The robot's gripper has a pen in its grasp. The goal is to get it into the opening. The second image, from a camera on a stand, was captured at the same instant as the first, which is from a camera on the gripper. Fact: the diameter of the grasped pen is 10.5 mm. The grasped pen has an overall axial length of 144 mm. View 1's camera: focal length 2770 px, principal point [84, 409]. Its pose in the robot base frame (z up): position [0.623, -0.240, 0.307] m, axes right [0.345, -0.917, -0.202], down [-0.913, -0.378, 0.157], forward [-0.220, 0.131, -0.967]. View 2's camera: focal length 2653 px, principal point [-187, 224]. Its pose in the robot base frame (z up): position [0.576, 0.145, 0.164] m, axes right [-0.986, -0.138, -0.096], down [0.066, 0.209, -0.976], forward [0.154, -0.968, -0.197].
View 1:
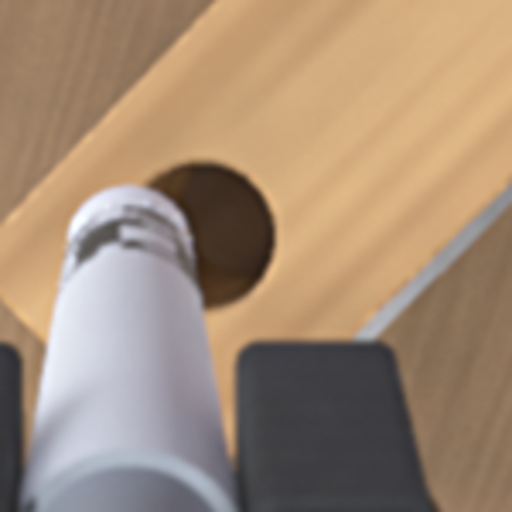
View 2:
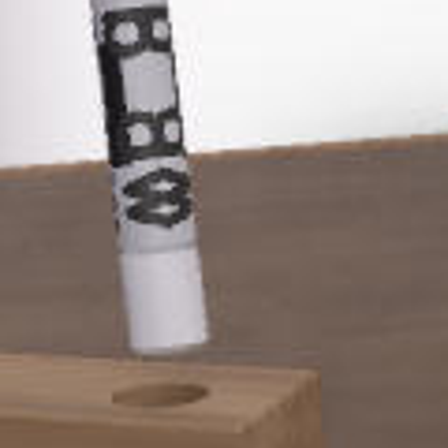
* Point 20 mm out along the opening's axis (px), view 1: [162, 260]

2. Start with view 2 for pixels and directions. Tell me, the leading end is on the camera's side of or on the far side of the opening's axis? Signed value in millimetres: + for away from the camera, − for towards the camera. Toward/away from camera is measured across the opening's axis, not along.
-5

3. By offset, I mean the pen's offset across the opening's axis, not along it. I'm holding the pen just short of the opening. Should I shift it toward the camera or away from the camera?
I should shift it away from the camera.
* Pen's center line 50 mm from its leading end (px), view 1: [129, 331]

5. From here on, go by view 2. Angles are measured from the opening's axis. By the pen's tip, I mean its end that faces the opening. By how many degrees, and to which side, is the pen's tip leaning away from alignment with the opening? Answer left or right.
3 degrees, right
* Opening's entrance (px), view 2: [159, 393]

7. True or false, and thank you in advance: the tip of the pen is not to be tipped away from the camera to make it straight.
False
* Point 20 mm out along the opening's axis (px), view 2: [149, 252]
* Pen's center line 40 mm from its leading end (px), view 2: [135, 57]
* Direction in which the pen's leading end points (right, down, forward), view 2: [0.12, 0.99, 0.01]
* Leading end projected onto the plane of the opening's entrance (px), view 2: [174, 402]
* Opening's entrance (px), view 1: [201, 236]
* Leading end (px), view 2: [170, 350]
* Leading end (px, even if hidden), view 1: [128, 245]

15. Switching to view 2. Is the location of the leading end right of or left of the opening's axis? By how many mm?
Right, 2 mm

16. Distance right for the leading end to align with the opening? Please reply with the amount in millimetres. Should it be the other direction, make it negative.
-2
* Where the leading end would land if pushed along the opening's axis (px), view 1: [144, 237]
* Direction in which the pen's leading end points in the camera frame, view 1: [0.02, -0.18, 0.98]

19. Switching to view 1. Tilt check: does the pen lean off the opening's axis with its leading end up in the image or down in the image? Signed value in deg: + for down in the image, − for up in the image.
-1
